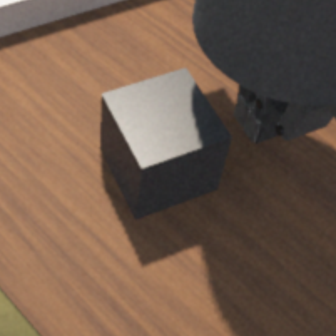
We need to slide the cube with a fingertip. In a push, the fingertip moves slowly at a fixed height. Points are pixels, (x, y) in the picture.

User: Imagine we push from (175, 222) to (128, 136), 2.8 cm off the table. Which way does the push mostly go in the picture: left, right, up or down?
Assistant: up

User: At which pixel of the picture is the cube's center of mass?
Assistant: (161, 143)

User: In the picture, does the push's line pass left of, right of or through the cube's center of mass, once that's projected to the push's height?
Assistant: Left of it

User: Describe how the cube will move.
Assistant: It slides, and turns clockwise by about 35° (seen from above).
